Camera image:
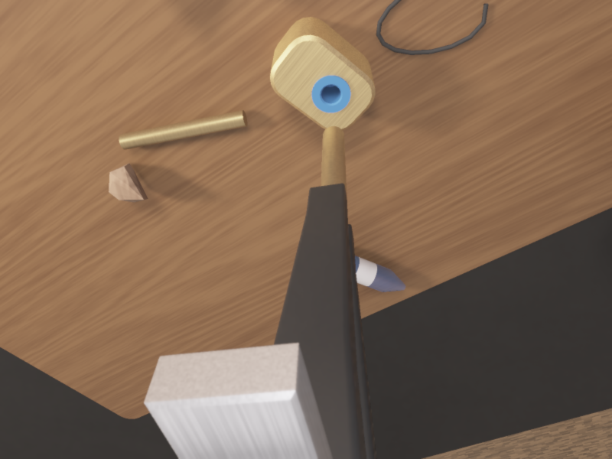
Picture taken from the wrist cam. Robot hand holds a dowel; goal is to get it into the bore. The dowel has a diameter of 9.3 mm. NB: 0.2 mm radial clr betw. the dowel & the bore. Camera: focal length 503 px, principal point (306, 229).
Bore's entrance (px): (331, 95)
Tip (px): (333, 136)
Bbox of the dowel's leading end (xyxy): [322, 126, 344, 145]
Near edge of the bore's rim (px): (330, 85)
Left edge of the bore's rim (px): (321, 95)
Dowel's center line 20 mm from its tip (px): (333, 158)
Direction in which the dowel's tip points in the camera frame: [0.04, -0.60, 0.80]
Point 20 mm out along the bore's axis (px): (332, 113)
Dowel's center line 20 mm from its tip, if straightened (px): (334, 160)
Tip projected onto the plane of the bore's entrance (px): (331, 95)
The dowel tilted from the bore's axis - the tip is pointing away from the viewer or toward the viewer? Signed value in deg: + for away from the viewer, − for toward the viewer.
+3
